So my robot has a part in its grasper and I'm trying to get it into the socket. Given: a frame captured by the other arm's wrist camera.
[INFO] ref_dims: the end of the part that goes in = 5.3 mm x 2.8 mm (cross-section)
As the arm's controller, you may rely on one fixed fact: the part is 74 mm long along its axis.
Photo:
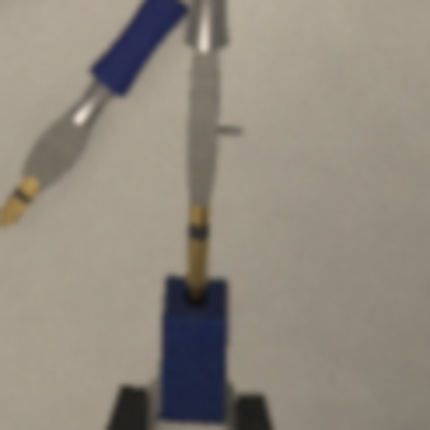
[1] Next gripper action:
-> It's lined up and straight, so guide it straight in.
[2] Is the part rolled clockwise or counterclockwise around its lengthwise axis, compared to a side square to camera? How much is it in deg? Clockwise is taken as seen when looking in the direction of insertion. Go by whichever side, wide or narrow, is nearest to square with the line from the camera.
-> Can't tell exactly from this view: somewhere between 10° clockwise and 29° counterclockwise. I'd look again from closer, or from another side.
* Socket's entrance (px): [196, 296]
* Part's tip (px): [196, 295]
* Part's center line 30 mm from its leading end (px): [205, 77]
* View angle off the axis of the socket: 60°
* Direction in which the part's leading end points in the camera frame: [-0.02, 0.97, 0.25]
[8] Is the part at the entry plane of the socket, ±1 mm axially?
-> Yes
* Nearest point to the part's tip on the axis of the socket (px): [196, 295]
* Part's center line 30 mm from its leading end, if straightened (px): [205, 76]
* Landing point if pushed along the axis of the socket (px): [196, 296]
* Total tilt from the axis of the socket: 0°
